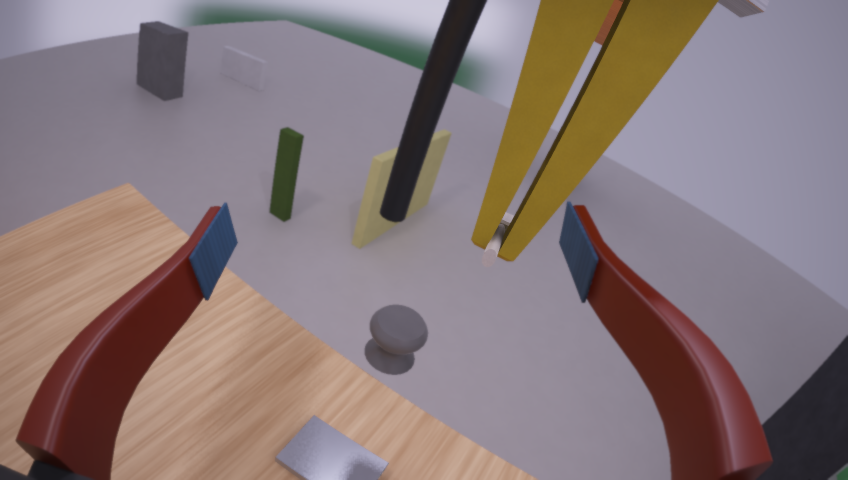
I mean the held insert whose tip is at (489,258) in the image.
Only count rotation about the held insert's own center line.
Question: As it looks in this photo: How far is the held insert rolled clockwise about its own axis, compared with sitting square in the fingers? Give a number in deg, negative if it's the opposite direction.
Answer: -4
